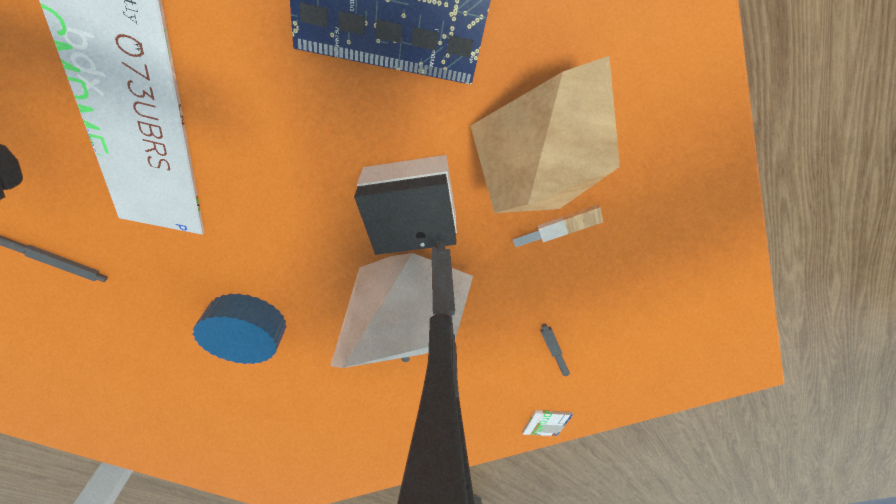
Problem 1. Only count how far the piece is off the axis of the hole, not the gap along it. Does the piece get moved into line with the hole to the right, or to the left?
left
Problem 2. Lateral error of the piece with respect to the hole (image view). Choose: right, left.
Right
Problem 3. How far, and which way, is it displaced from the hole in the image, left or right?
9 mm right
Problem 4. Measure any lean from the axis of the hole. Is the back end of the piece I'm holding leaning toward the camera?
No.
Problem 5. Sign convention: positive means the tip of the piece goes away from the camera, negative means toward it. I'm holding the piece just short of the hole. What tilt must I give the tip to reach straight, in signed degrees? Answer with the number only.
2
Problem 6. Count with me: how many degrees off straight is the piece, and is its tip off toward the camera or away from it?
2 degrees, toward the camera.
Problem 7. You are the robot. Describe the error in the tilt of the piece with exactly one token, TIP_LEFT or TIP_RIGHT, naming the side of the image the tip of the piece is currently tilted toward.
TIP_LEFT
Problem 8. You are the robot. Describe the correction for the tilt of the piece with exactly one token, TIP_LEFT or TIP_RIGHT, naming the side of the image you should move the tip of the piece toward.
TIP_RIGHT
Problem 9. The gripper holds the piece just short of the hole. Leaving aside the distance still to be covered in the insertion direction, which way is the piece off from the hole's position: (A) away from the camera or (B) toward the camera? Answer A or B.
B
